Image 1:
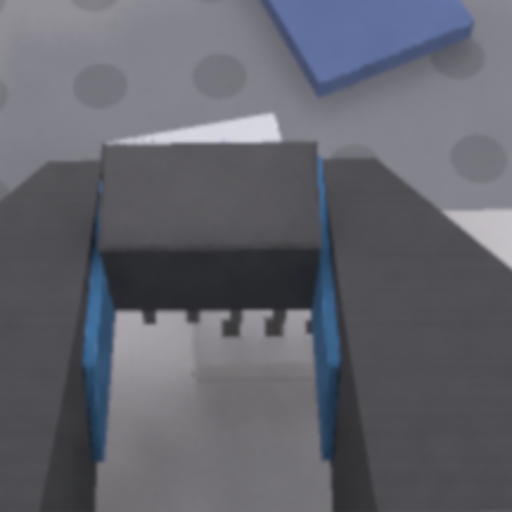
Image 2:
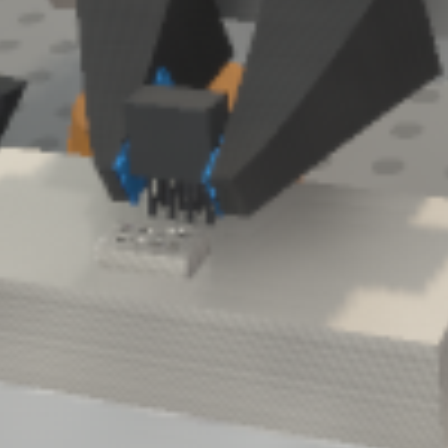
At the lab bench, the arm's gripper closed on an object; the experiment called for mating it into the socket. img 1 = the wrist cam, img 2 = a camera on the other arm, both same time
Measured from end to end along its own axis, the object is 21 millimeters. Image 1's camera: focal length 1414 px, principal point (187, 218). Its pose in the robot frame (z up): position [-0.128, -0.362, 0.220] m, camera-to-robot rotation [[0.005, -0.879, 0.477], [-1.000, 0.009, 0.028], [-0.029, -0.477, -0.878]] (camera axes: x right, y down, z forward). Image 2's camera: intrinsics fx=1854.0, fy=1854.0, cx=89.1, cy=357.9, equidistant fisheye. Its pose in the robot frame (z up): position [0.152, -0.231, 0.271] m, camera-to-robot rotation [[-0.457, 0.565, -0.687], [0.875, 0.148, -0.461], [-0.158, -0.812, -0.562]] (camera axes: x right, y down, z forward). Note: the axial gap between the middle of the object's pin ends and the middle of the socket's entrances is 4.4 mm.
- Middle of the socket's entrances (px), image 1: (293, 308)
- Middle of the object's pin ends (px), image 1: (214, 297)
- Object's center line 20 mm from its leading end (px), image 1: (209, 201)
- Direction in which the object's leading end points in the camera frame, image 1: [0.03, 0.38, 0.92]
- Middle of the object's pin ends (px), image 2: (186, 215)
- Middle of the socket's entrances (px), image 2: (151, 236)
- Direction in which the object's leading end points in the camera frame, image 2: [0.11, 0.87, 0.49]
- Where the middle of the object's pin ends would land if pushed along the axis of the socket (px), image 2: (189, 238)
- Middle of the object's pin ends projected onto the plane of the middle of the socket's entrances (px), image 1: (215, 319)

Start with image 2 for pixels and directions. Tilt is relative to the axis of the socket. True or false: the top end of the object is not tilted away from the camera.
False

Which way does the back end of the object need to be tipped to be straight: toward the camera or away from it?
The back end needs to be tipped toward the camera.

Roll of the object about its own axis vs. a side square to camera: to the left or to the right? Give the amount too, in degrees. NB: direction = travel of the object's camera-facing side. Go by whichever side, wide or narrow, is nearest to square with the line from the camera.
Unclear from this view: probably between 32 degrees left and 2 degrees left. A closer look or another angle would help.

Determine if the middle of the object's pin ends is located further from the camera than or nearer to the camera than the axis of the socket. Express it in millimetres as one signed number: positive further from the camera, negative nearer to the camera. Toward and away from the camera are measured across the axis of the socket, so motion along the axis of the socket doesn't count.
-2

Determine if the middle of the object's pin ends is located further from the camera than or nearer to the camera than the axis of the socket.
Nearer

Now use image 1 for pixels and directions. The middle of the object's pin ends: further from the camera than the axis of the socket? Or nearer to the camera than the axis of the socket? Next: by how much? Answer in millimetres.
Nearer, 1 mm

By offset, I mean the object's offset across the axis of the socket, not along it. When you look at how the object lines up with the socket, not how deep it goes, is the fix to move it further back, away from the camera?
Yes
